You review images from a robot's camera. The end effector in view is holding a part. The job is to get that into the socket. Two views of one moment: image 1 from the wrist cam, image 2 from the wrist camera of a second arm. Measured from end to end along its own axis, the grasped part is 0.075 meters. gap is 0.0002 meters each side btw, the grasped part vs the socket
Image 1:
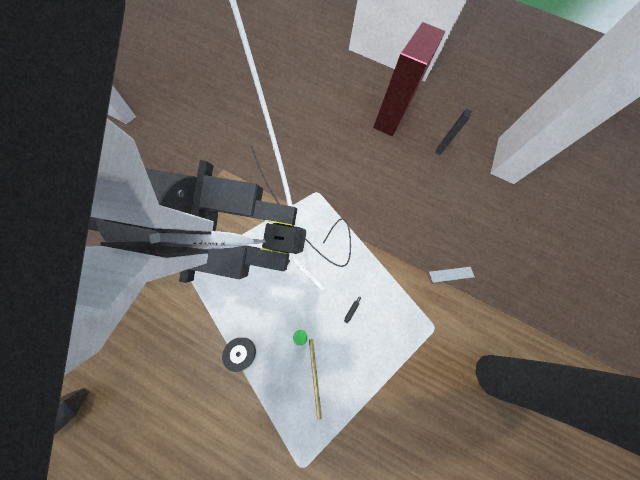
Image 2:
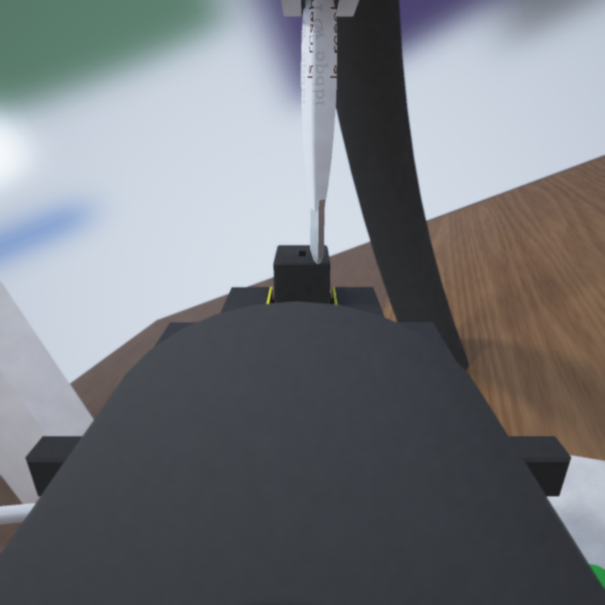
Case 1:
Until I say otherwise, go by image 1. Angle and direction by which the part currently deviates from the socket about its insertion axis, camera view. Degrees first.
21° counterclockwise
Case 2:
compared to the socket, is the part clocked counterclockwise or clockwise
counterclockwise
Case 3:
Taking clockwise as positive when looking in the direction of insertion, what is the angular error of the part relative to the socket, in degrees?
-21°
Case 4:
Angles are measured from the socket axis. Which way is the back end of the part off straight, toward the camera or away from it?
Away from the camera, by 6°.
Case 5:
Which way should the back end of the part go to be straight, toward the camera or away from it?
Toward the camera, by 6°.
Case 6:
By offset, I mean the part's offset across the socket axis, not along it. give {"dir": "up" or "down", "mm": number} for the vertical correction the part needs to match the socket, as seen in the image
{"dir": "up", "mm": 2.6}
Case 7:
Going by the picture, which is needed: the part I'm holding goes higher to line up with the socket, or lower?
higher
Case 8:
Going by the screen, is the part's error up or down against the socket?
The error is down on the screen.
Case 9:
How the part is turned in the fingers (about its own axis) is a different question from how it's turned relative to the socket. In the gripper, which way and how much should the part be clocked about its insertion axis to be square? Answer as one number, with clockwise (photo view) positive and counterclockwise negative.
21°
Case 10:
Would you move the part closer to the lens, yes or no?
Yes
